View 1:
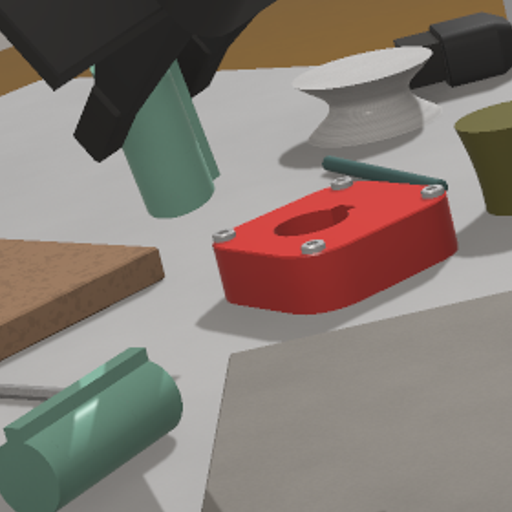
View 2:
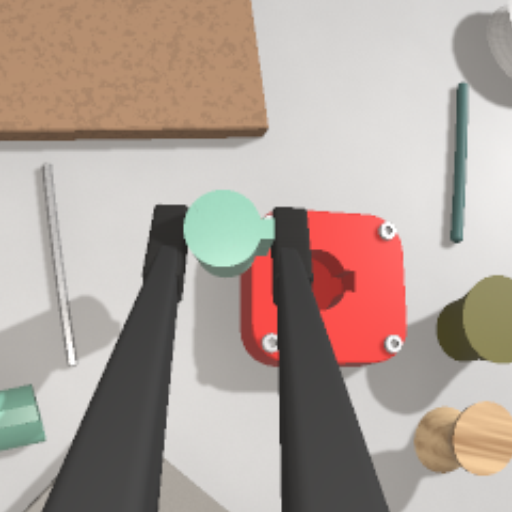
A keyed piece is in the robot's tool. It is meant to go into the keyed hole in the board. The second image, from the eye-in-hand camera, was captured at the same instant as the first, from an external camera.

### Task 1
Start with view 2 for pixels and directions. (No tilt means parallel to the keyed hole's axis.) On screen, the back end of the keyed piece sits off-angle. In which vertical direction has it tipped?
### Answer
Down
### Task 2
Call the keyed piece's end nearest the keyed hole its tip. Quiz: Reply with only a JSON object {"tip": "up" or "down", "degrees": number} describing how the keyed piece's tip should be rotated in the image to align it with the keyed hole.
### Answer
{"tip": "down", "degrees": 9}
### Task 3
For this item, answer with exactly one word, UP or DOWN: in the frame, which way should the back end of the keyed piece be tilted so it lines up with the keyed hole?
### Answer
UP
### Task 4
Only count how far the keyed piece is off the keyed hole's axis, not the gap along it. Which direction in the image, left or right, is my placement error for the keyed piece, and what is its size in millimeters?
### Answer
Left, 31.2 mm
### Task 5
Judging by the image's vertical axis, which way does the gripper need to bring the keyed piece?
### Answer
Down
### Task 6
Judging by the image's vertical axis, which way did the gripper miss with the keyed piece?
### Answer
Up
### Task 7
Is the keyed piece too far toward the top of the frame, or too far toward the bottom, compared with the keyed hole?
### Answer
Too far toward the top
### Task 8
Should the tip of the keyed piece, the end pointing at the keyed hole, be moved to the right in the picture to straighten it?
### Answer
No
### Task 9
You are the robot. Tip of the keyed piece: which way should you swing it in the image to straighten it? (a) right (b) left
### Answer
b
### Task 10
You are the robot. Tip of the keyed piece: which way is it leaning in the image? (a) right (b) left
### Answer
a
